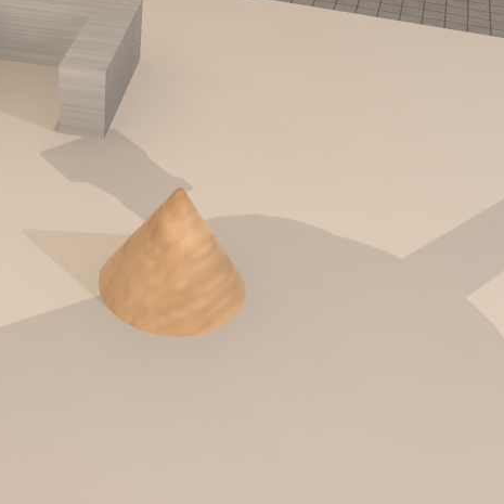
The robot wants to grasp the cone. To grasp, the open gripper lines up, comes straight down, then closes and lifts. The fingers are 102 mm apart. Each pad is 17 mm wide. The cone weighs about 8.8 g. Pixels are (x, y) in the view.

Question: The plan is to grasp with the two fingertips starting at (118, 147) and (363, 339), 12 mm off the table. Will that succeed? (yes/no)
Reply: no
